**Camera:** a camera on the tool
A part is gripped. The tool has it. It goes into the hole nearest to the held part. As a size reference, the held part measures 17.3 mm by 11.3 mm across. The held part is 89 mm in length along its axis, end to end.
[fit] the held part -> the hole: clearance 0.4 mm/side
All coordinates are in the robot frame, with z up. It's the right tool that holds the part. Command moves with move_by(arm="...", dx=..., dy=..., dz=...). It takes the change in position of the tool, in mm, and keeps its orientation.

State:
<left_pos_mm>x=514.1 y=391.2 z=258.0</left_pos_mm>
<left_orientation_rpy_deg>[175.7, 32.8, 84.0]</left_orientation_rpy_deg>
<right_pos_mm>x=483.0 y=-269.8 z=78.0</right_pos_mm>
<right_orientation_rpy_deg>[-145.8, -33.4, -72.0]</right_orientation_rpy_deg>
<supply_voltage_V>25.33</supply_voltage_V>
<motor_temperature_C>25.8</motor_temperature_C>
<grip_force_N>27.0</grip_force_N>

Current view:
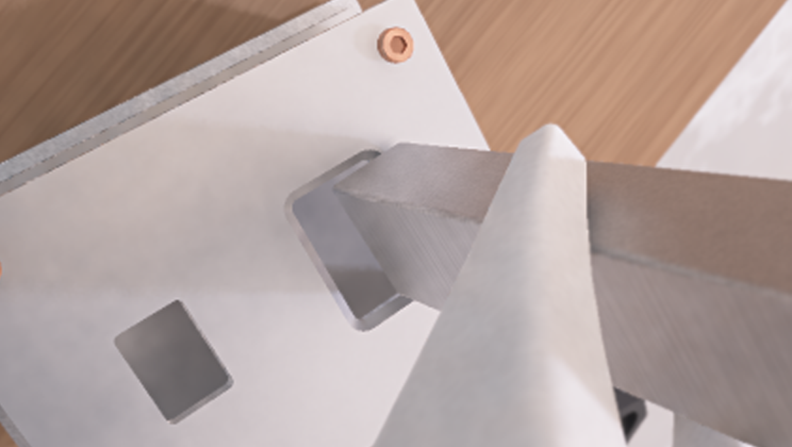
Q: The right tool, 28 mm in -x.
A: move_by(arm="right", dx=-28.0, dy=0.0, dz=0.0)
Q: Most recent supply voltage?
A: 25.33 V
